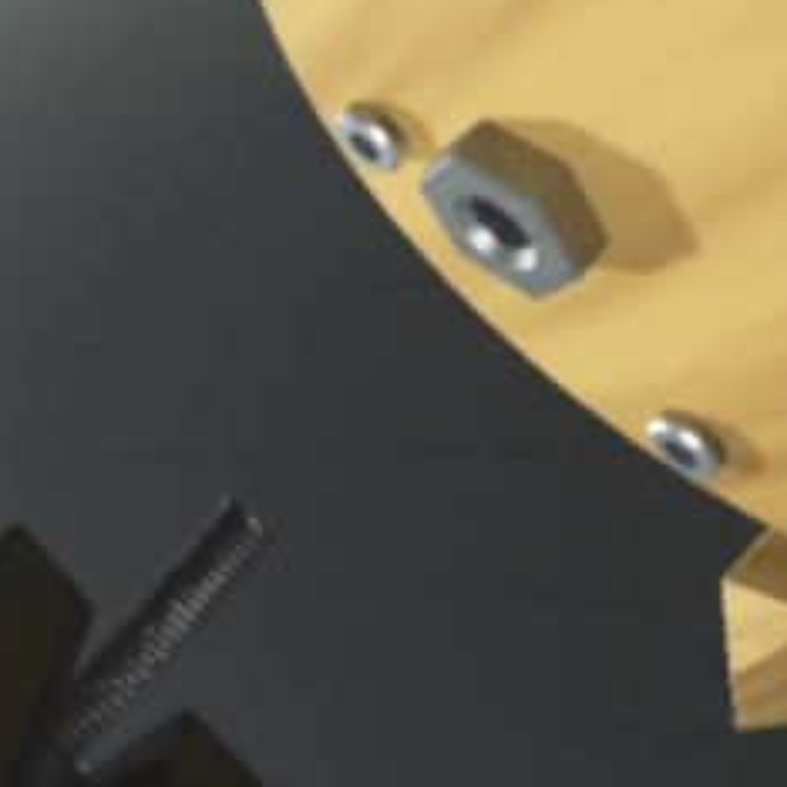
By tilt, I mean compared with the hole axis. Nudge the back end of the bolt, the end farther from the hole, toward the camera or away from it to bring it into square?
Toward the camera
